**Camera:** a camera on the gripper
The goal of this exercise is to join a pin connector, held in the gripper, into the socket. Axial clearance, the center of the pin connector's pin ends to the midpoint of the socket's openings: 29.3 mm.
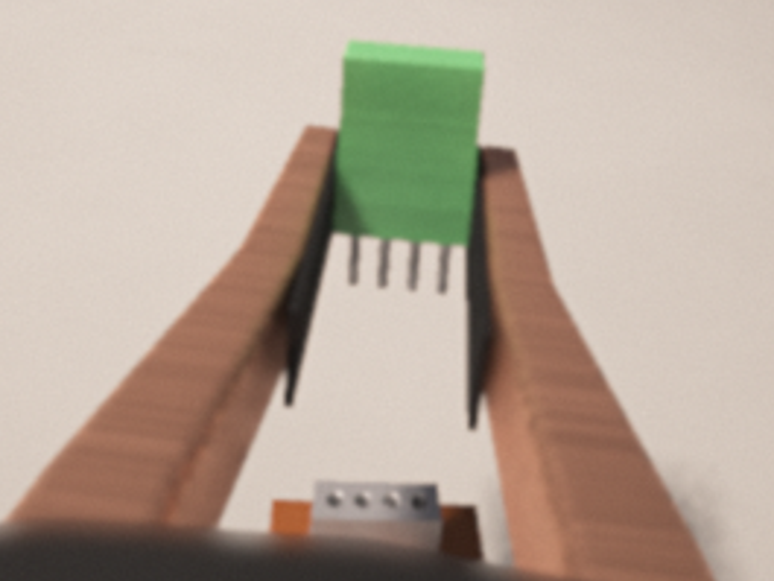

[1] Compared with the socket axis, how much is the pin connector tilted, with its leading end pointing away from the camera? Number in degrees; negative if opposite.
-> 1
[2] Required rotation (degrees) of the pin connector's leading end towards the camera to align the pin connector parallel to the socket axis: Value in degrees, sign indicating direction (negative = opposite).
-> 1
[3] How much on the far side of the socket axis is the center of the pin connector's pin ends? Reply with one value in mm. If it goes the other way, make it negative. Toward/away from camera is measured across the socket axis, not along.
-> 3
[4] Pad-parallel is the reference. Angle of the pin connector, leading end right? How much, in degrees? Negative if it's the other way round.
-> 2
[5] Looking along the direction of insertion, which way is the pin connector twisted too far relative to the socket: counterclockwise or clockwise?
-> clockwise
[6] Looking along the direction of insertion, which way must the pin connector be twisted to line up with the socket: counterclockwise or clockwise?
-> counterclockwise
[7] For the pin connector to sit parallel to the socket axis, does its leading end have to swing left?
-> Yes
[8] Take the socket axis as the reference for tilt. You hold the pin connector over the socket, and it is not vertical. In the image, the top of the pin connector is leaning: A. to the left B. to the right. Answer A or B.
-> A
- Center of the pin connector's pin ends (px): [396, 286]
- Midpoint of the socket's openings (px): [377, 500]
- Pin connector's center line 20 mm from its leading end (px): [408, 136]
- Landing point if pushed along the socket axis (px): [375, 478]
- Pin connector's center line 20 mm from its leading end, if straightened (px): [413, 135]
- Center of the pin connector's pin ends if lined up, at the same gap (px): [398, 304]
